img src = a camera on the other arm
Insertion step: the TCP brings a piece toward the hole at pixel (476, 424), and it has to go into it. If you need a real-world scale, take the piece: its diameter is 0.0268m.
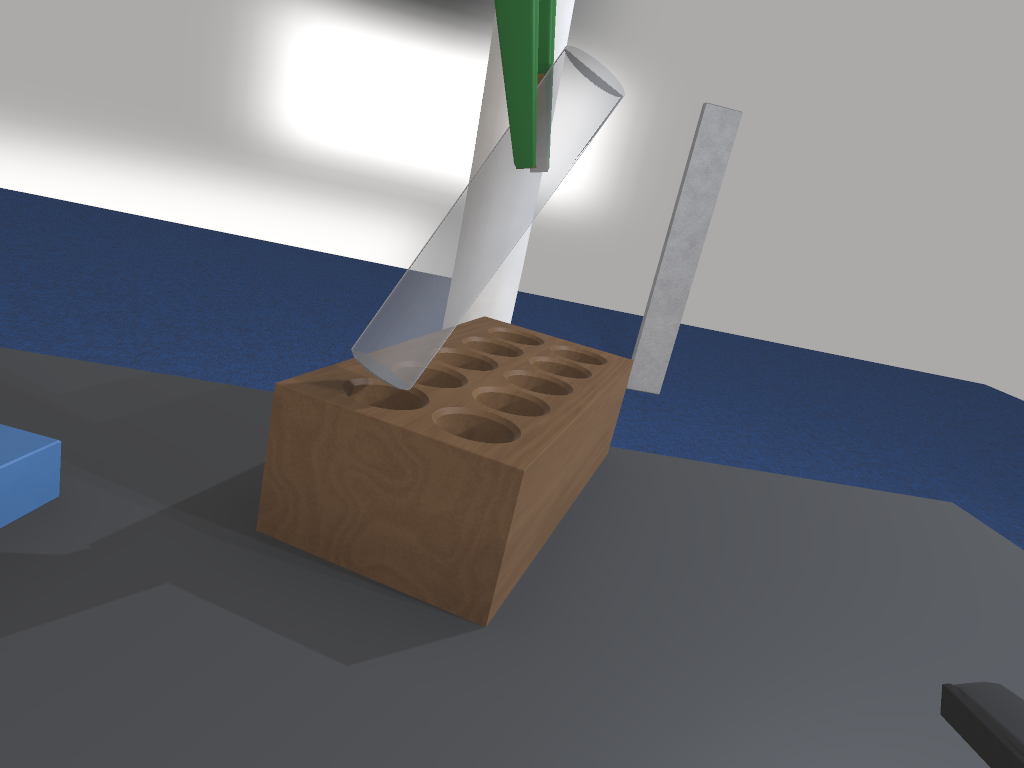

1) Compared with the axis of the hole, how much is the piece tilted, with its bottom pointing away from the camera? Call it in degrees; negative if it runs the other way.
-5
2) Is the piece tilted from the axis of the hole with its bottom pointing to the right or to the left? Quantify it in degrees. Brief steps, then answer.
Bottom at [380, 370]
50 mm back along its center line: [457, 263]
If it were straight, that would be at [402, 240]
The difference has a component of 57.2 px to the right
At about 2.76 px/mm, that's 57.2 / 2.76 = 20.7 mm
Its top leans asin(20.7 / 50) = 24° that way, so its bottom points to the left
Answer: Left, 24 degrees
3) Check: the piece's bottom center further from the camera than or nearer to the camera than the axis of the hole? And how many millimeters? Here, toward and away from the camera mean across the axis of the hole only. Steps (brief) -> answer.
Bottom at [380, 370], hole at [476, 424]
Gap along the axis ≈ 9.0 mm
Pushed straight in, it lands at [376, 392]
Its miss has a component of 12.3 px further from the camera
Scale that way ≈ 0.9 px/mm
Offset = 12.3 / 0.9 = 13.7 mm
Answer: Further, 13.7 mm
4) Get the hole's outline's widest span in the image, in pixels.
80 px
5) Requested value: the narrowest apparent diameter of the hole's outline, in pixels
28 px
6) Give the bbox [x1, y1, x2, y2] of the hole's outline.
[437, 408, 515, 441]
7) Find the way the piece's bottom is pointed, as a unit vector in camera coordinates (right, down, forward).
[-0.60, 0.79, 0.14]
